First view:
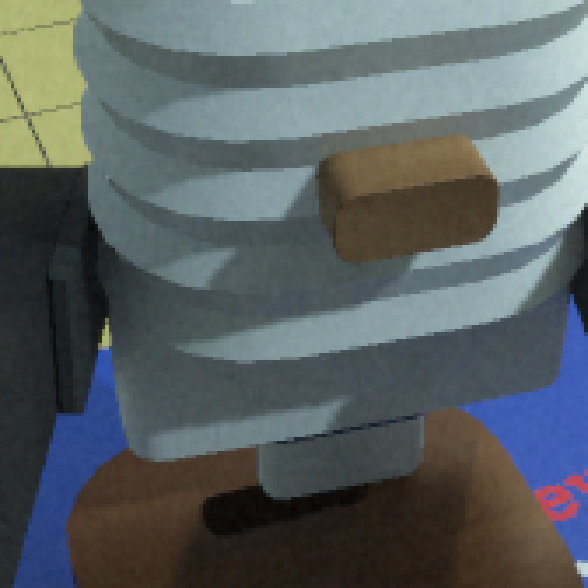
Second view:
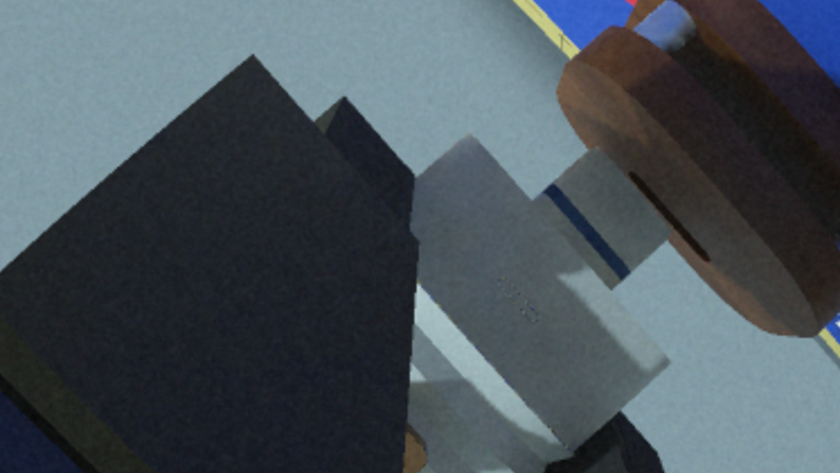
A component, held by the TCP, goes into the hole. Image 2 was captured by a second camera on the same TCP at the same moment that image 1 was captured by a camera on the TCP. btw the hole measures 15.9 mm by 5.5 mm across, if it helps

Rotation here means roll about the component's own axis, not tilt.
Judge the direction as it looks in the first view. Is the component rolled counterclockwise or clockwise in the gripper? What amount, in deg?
counterclockwise, 14 degrees
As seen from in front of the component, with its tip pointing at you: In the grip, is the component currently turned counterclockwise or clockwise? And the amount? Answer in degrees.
clockwise, 14 degrees
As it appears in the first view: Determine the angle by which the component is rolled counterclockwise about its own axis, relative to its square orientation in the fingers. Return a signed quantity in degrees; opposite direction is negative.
14
